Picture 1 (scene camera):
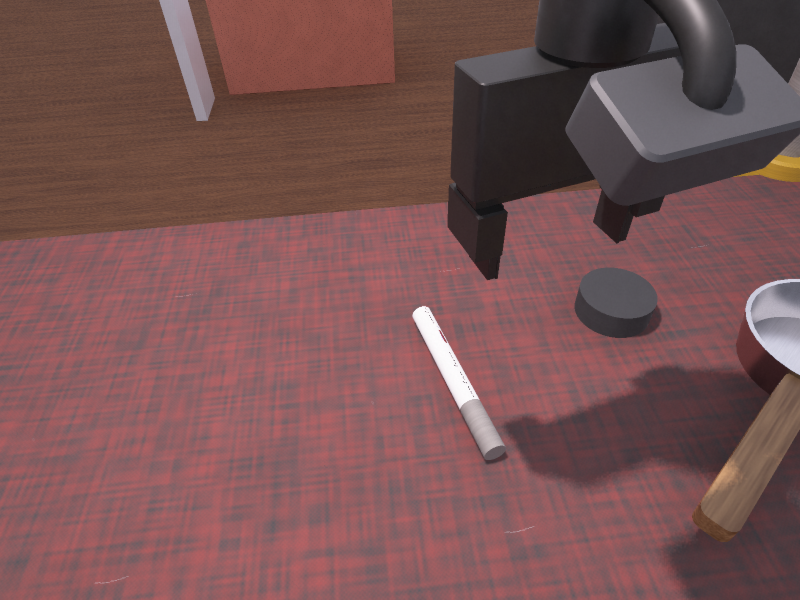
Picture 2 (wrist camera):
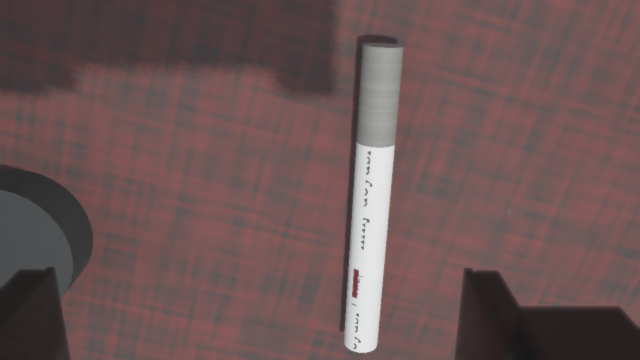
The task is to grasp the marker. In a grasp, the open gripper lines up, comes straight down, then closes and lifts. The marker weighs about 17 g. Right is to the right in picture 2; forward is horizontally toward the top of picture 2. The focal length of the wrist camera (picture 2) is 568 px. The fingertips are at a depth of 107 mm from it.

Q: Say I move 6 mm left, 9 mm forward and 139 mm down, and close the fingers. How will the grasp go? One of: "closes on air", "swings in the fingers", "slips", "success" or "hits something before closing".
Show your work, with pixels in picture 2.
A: Open fingertips: (186, 105) and (365, 106)
Their height above the table: 7 mm
Way in: a finger hits the marker at (382, 86).
Answer: hits something before closing
